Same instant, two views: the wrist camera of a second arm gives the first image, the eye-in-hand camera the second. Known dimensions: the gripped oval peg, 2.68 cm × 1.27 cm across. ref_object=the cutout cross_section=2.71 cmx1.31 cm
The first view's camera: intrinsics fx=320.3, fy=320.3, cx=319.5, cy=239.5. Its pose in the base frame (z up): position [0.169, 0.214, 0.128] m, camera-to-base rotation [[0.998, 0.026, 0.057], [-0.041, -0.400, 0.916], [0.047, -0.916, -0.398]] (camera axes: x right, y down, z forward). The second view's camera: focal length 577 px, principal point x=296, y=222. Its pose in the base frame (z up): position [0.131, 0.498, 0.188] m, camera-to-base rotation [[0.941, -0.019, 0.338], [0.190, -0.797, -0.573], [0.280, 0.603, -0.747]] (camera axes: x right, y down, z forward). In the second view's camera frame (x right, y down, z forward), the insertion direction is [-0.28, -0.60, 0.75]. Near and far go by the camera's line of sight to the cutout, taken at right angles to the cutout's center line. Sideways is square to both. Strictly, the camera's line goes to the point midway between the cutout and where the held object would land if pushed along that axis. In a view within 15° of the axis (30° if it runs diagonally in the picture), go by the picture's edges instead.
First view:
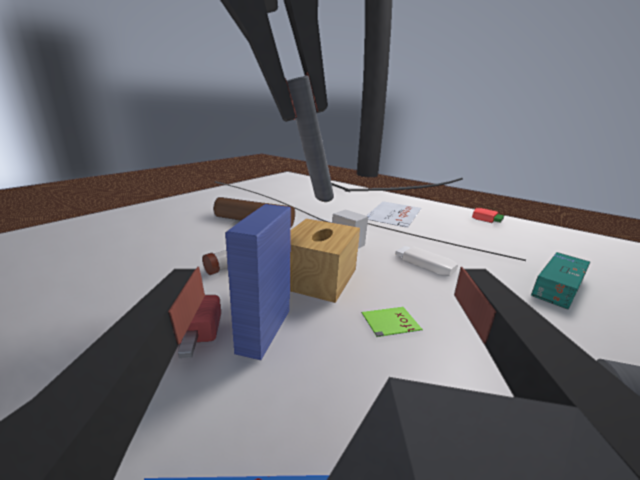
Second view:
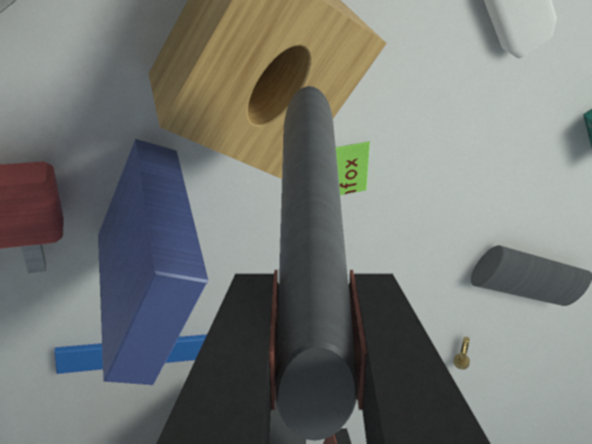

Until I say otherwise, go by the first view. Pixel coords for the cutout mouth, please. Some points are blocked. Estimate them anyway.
x=322, y=234
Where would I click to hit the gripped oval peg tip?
x=324, y=195
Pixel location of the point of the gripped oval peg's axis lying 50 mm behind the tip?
x=307, y=123
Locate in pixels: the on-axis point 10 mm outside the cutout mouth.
x=323, y=221
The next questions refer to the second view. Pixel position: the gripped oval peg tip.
x=308, y=132
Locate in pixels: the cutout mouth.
x=278, y=87
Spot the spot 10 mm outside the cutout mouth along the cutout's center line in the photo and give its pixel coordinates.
x=287, y=102
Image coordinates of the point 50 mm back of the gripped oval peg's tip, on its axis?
x=312, y=276
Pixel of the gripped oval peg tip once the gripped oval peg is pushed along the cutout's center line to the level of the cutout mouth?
x=278, y=84
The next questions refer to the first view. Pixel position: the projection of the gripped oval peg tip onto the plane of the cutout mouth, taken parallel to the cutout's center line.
x=322, y=234
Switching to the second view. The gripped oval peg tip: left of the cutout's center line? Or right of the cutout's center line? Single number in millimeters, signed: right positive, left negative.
0.6
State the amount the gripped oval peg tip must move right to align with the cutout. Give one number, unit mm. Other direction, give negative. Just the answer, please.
-0.6
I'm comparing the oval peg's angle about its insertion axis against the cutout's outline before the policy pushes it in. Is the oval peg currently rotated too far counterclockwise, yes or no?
Yes.
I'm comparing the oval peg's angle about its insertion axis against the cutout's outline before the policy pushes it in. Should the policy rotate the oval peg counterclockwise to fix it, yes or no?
No.
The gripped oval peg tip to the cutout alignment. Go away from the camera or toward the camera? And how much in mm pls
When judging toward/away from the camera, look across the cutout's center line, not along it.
away, 0.8 mm
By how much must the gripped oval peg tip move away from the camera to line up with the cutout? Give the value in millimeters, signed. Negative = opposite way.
0.8
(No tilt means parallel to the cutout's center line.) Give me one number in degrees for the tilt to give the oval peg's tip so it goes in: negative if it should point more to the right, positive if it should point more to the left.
+15°
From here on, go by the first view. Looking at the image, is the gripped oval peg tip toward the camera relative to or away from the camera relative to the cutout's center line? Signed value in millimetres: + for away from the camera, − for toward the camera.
1.0
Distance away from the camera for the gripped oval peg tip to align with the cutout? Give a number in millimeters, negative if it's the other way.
-1.0
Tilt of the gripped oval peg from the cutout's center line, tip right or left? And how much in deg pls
right, 15 degrees
